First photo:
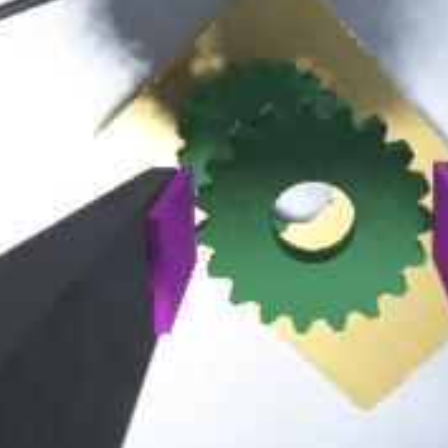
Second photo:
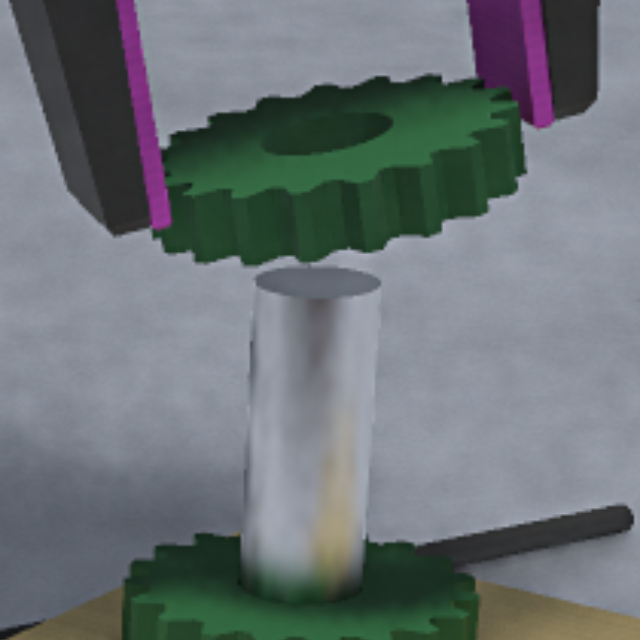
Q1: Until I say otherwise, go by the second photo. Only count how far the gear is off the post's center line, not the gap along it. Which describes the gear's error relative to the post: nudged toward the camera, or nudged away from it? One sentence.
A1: It's nudged toward the camera.
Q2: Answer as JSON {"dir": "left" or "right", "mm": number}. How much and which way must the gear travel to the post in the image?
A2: {"dir": "left", "mm": 2}
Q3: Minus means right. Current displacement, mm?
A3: -2 mm
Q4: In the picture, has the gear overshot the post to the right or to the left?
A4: It has overshot to the right.
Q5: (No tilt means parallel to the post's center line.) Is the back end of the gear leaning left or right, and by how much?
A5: Left, 11°
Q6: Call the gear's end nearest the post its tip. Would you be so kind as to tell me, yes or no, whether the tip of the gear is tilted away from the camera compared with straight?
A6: Yes
